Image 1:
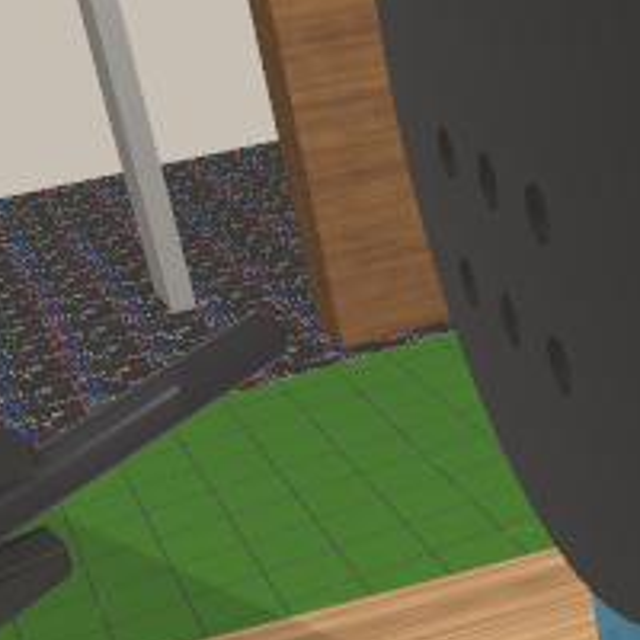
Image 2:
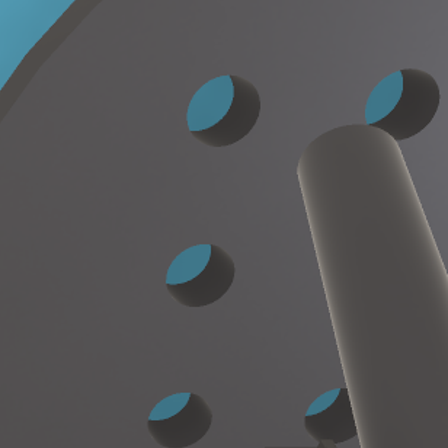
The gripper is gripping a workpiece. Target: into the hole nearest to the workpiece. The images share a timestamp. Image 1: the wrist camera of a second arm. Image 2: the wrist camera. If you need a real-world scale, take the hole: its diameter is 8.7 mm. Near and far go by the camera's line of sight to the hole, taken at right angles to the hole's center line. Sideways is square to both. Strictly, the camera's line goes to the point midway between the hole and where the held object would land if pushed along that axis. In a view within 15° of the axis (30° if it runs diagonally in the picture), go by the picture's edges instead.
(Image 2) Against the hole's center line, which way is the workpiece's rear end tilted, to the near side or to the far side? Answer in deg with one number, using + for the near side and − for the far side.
+6
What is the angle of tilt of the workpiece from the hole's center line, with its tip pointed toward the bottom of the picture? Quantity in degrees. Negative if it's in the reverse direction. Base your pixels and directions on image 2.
-21
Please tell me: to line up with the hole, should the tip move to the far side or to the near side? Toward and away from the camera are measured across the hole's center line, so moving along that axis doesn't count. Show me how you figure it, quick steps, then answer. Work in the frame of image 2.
Image 2: tip at (346,158), hole at (223,111)
Image 1: tip at (276,328), hole at (468,282)
Let g be the gap along the axis, d the offset away from image 2's camera, and s the offset downward in image 2
s ≈ -1.7 mm
In image 2 it looks 11.6 mm out along the axis: 0.44 g + 0.9 d + 0.01 s = 11.6
In image 1 it looks 30.5 mm out along the axis: 0.97 g - 0.17 d - 0.15 s = 30.5
Solving: g = 30.8 mm, d = -2.2 mm
Answer: Far side
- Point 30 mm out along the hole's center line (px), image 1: (282,326)
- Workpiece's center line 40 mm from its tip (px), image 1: (42,479)
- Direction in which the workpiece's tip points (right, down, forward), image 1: [0.70, -0.55, 0.45]
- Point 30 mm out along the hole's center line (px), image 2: (348,182)
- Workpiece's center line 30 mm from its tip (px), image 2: (410,371)
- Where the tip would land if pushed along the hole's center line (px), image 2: (218,90)
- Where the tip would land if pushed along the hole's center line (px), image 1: (465,284)
